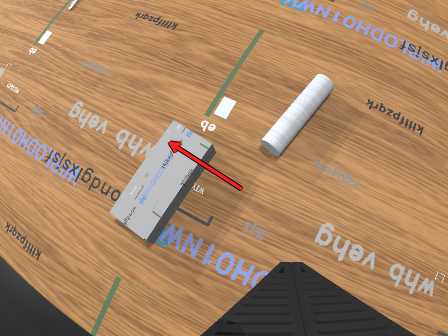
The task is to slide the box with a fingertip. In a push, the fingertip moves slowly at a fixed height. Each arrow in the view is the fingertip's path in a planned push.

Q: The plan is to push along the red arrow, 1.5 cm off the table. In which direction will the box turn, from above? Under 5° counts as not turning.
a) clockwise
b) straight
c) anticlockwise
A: c
